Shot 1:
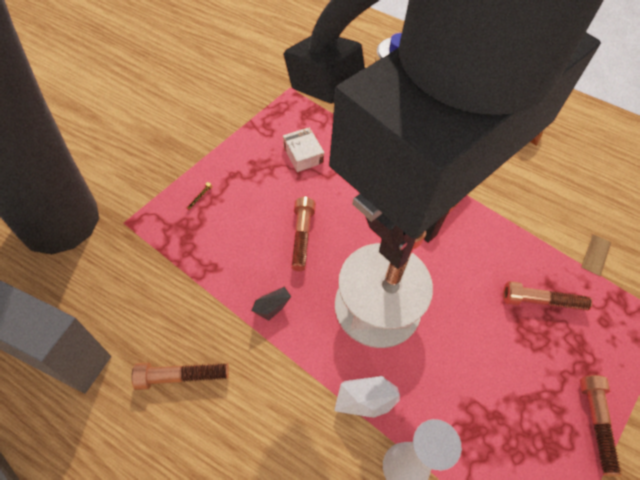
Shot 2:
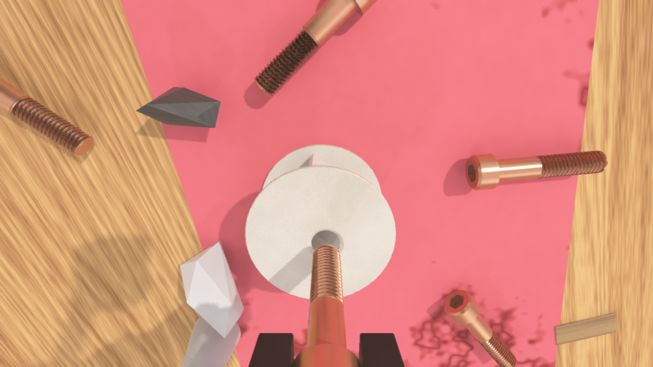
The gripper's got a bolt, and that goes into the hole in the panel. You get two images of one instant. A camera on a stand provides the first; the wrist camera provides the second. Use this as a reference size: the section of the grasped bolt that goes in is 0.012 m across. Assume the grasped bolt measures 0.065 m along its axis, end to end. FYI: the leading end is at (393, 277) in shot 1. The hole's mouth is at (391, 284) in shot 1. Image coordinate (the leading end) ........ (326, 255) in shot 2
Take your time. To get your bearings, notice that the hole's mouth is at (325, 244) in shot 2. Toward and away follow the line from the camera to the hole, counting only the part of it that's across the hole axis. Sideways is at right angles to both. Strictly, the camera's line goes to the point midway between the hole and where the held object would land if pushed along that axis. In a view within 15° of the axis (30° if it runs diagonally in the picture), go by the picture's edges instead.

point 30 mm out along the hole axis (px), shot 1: (398, 264)
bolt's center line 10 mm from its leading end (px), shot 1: (395, 271)
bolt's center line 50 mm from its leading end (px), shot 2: (326, 352)
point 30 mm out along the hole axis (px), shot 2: (325, 286)
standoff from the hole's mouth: 0.97 cm
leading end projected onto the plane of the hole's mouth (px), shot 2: (326, 243)
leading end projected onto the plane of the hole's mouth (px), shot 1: (391, 283)
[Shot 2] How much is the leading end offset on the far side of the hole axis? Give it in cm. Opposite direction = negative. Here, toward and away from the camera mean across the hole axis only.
-0.05
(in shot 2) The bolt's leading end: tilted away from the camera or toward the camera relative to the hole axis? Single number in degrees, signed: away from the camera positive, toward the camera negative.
0
